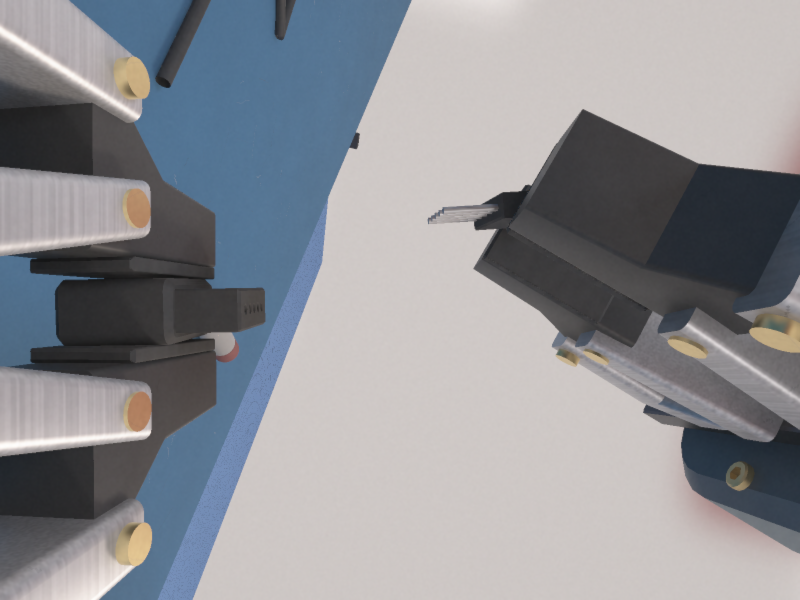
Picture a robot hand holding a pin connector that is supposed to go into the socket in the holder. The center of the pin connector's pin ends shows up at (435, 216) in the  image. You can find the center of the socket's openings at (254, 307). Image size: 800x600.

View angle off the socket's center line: 77°
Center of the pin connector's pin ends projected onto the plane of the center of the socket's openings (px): (248, 218)
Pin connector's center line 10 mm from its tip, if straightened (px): (503, 215)
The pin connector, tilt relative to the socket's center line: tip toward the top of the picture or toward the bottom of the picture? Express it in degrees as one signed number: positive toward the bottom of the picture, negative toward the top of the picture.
3
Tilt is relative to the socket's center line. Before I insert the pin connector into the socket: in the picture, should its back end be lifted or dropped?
Dropped
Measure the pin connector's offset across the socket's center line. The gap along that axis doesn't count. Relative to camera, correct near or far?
Far
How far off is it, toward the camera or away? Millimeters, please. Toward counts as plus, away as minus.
+2 mm
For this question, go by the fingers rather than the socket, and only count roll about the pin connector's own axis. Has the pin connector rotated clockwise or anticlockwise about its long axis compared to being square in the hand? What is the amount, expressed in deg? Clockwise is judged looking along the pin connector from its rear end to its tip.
Anticlockwise, 9°
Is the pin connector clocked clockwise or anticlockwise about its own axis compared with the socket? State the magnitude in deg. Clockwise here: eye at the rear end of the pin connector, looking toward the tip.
Clockwise, 1°
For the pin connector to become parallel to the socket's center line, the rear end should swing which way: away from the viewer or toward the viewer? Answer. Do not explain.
Toward
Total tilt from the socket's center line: 7°
